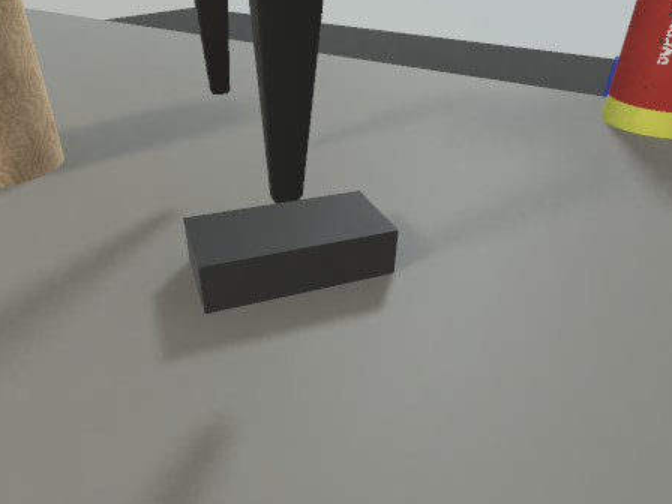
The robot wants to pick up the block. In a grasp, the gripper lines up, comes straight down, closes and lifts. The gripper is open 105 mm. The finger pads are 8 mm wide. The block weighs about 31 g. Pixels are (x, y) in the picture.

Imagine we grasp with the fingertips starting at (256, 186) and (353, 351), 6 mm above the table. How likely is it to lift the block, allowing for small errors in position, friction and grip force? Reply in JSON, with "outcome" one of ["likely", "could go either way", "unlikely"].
{"outcome": "likely"}
